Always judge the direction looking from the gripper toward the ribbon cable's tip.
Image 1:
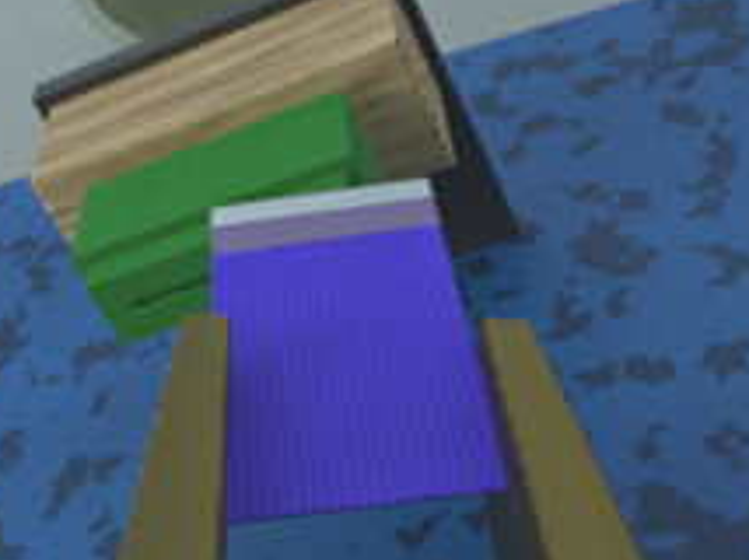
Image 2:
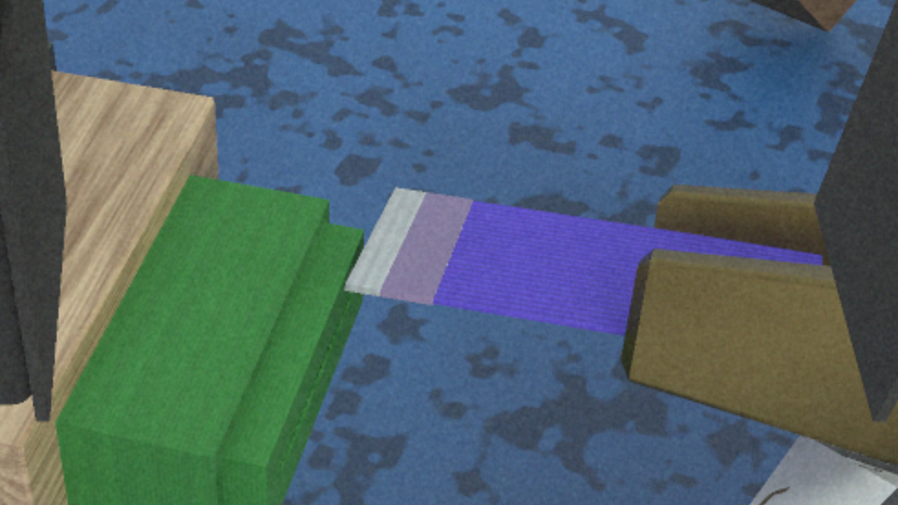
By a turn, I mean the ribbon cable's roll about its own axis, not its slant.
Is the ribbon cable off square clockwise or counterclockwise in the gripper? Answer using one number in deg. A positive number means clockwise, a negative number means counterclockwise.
-9.3
